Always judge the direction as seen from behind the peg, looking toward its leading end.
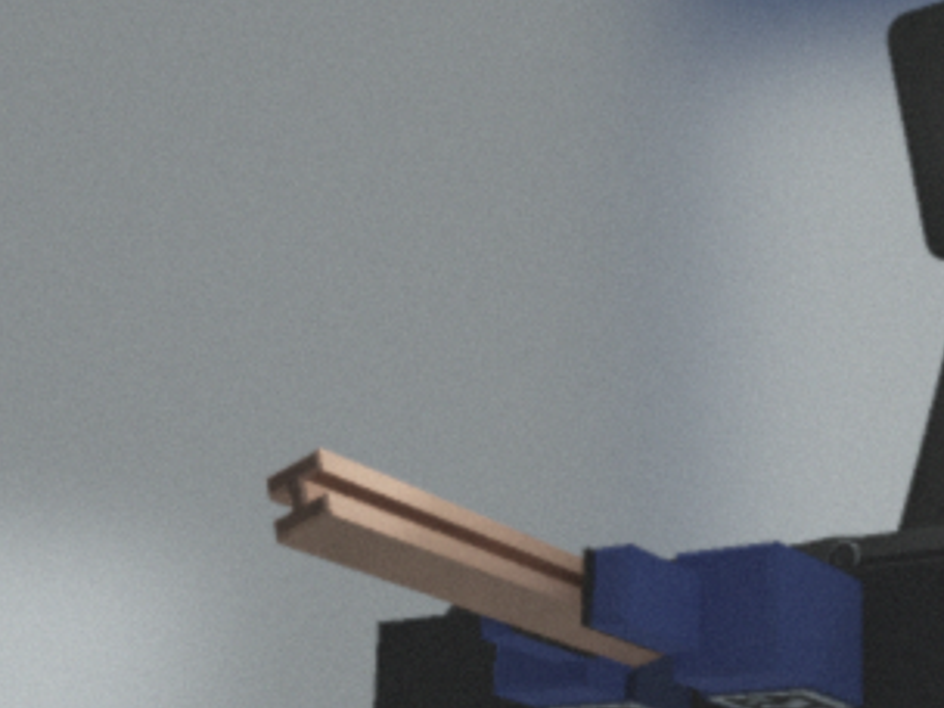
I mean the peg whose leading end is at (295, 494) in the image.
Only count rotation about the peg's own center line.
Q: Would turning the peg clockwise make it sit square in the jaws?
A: no
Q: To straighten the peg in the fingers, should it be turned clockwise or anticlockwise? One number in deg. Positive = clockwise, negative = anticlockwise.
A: -17
